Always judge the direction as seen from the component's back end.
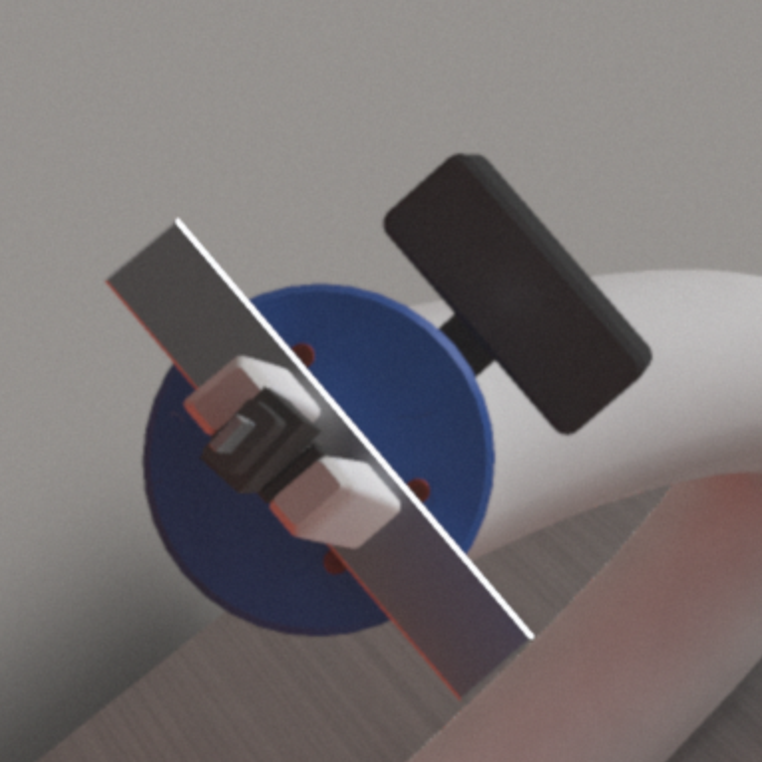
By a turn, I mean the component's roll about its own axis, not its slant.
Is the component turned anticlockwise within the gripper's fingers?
No
